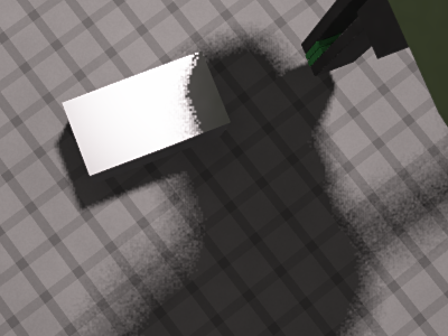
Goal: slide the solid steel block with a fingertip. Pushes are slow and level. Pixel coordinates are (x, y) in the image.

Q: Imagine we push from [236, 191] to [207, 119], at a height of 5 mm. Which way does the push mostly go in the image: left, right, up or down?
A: up

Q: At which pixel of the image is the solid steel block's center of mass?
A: [145, 120]

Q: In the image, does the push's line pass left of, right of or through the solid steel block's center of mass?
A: Right of it

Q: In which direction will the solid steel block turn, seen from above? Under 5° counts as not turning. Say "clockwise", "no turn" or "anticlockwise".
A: anticlockwise
